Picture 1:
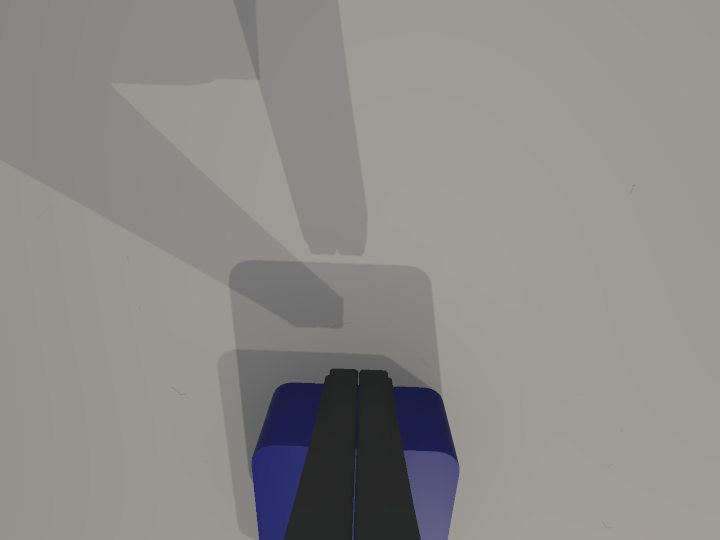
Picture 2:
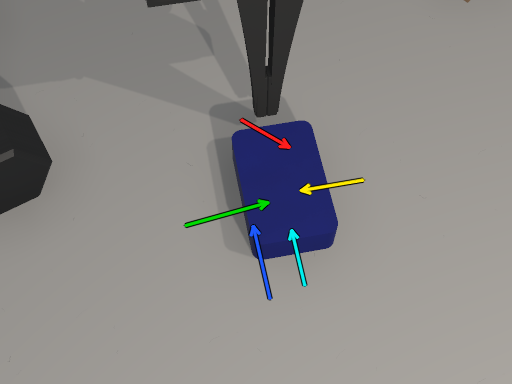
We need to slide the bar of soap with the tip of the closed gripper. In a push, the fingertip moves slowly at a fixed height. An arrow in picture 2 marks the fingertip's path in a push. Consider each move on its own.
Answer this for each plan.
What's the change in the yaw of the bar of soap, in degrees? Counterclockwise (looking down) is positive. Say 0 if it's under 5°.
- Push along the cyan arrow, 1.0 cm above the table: 0
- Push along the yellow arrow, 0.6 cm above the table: 0
